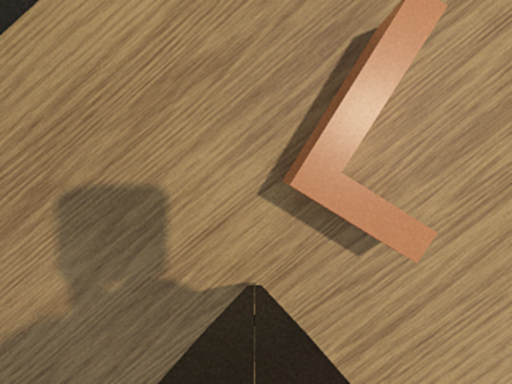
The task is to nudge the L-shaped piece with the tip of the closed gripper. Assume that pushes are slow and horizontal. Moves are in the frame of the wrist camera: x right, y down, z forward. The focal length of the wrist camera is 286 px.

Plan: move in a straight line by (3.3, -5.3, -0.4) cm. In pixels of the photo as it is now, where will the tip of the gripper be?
(324, 183)

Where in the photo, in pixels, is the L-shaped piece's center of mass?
(356, 143)

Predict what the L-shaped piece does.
It slides along with almost no turn.
